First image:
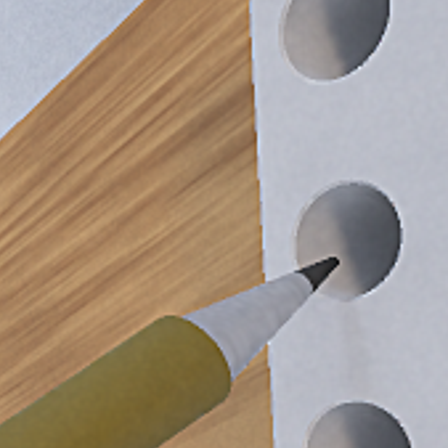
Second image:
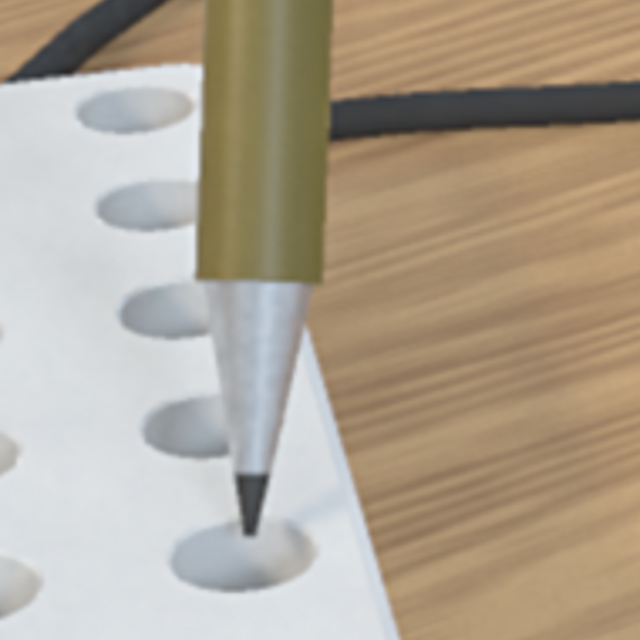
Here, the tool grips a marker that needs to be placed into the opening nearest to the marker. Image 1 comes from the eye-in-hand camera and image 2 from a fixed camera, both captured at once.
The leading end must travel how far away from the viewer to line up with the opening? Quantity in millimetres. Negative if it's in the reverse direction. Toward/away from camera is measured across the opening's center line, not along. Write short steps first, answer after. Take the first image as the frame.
The first image: leading end at (334,260), opening at (343,241)
The second image: leading end at (249,536), opening at (242,552)
Let g be the gap along the axis, d the offset away from the first image's camera, and s the offset downward in the first image
s ≈ 2.3 mm
In the first image it looks 0.8 mm out along the axis: 0.58 g + 0.81 d - 0.01 s = 0.8
In the second image it looks 1.5 mm out along the axis: 0.87 g - 0.02 d + 0.5 s = 1.5
Solving: g = 0.4 mm, d = 0.7 mm
So: -0.7

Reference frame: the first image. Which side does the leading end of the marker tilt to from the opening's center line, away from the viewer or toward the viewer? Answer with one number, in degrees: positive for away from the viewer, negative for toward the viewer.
-7

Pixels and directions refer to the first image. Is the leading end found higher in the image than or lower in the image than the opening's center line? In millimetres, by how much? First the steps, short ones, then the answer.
Leading end at (334,260), opening at (343,241)
Gap along the axis ≈ 0.4 mm
Pushed straight in, it lands at (337,260)
Its miss has a component of 18.8 px toward the bottom of the picture
Scale that way ≈ 8.2 px/mm
Offset = 18.8 / 8.2 = 2.3 mm
So: 2.3 mm lower

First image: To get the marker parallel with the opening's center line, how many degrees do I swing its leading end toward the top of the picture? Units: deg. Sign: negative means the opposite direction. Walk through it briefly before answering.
Leading end at (334,260)
30 mm back along its center line: (155,383)
If it were straight, that would be at (158,268)
The difference has a component of 117.0 px toward the bottom of the picture
At about 8.61 px/mm, that's 117.0 / 8.61 = 13.6 mm
Its rear end leans asin(13.6 / 30) = 27° that way, so its leading end points toward the top of the picture
So: -27
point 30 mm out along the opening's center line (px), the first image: (166,248)
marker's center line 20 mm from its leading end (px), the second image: (257,330)
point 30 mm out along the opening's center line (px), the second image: (219,275)
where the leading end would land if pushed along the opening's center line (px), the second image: (250,540)
